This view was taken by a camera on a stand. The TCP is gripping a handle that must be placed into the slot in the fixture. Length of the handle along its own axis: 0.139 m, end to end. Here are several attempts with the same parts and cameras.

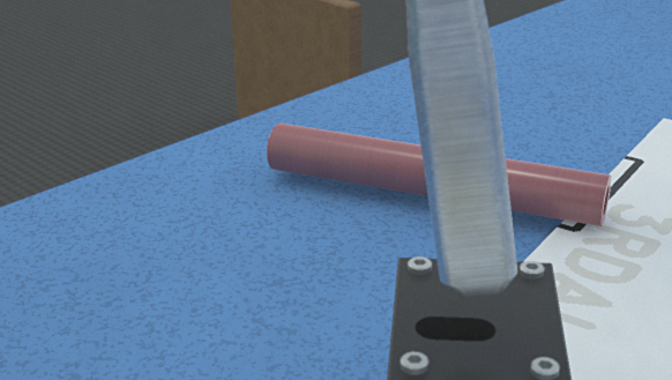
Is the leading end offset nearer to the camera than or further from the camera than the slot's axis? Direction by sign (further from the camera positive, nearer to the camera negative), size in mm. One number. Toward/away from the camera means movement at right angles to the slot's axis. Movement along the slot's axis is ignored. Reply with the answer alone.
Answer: -3.3

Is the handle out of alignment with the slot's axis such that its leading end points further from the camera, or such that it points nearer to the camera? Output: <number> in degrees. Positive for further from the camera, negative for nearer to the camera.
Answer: -4

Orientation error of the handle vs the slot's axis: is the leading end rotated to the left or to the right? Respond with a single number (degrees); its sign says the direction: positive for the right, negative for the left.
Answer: 9

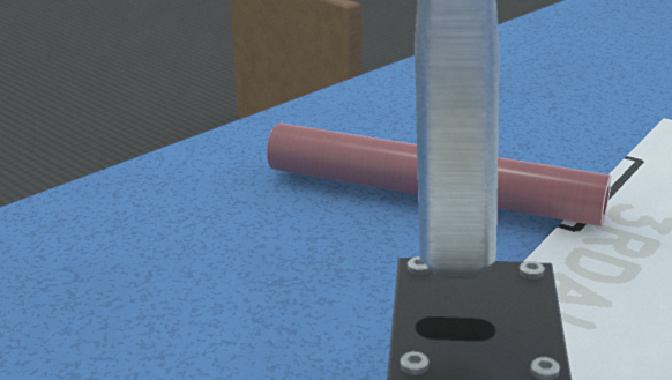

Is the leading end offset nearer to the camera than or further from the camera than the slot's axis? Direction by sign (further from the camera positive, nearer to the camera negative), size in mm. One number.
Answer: 2.0

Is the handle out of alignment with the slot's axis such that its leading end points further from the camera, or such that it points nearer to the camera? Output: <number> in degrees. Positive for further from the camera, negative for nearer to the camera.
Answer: 0

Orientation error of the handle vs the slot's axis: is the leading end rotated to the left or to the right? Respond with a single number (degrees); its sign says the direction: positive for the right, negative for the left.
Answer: 3

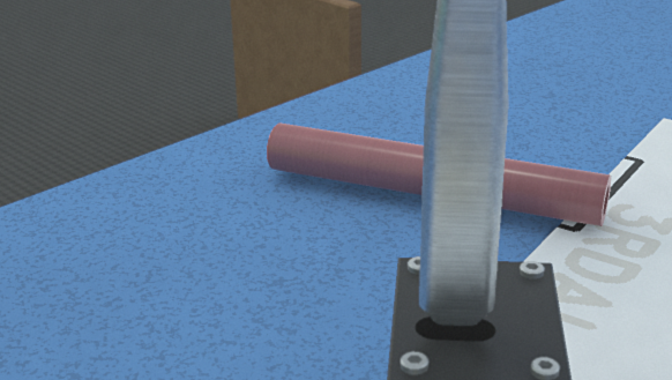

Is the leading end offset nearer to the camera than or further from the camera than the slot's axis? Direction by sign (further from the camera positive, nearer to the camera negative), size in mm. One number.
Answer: 0.0

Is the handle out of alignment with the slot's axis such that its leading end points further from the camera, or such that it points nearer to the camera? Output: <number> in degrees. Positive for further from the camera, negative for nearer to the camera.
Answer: 0

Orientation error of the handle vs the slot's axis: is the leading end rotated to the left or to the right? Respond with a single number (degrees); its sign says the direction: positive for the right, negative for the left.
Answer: 0

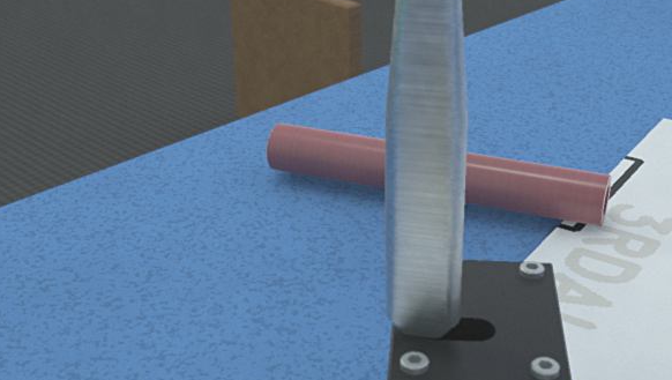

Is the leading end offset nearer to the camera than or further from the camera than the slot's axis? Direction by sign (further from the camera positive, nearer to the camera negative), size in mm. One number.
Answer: -2.0

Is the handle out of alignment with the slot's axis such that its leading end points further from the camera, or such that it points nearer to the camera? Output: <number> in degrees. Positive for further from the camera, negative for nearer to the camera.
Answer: -1

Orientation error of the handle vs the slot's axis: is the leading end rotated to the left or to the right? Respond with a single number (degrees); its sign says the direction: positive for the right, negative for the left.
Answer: 1

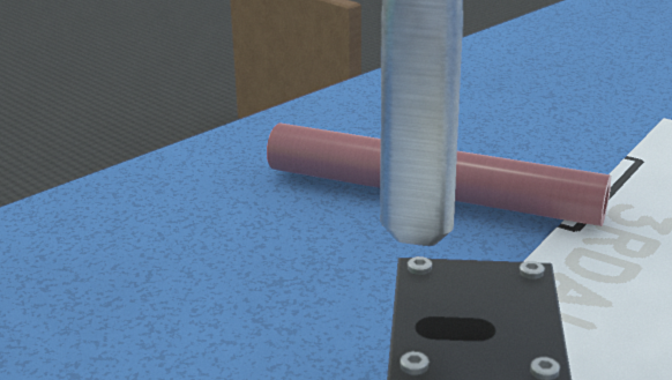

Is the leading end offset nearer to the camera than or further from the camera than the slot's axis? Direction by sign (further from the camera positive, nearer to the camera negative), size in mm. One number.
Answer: 9.8

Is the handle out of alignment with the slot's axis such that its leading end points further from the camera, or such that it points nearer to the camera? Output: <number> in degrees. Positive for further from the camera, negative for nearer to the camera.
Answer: 0

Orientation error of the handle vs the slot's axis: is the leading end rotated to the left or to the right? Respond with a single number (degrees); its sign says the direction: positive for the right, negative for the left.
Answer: 0

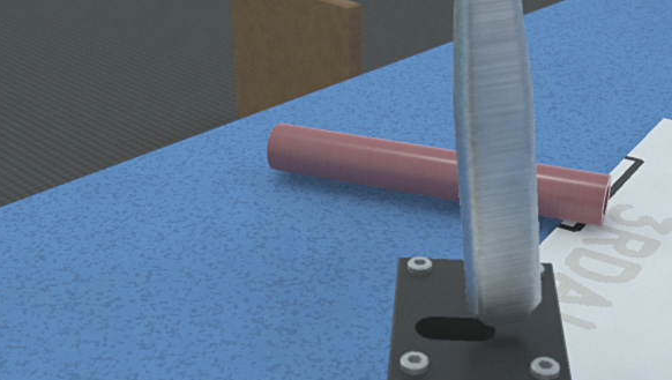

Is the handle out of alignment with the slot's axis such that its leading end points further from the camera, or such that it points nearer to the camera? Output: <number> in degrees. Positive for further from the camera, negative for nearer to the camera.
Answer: -4

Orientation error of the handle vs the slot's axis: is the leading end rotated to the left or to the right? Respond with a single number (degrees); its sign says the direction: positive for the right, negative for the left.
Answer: 6

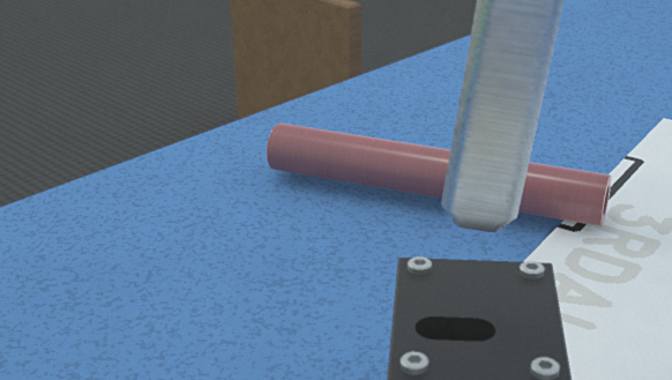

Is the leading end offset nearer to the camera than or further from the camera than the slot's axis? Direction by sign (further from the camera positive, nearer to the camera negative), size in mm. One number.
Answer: 5.3

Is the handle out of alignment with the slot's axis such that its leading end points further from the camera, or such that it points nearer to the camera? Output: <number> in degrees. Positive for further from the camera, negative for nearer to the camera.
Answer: -1

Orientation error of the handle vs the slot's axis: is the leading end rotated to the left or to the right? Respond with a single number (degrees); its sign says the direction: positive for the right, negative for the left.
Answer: -7

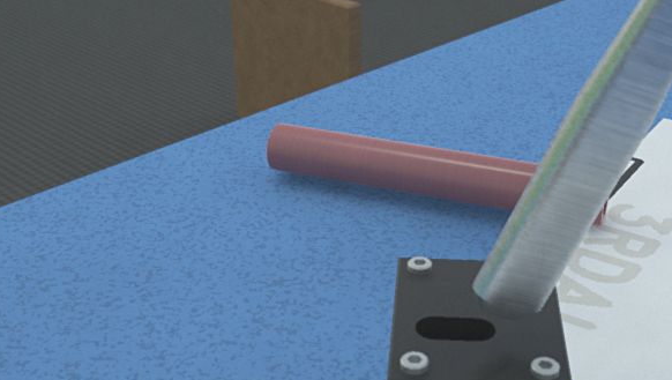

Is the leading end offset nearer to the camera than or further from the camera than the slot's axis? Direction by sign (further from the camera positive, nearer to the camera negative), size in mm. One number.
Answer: -2.6

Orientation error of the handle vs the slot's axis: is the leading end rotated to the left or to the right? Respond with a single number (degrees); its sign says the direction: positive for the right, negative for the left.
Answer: -22
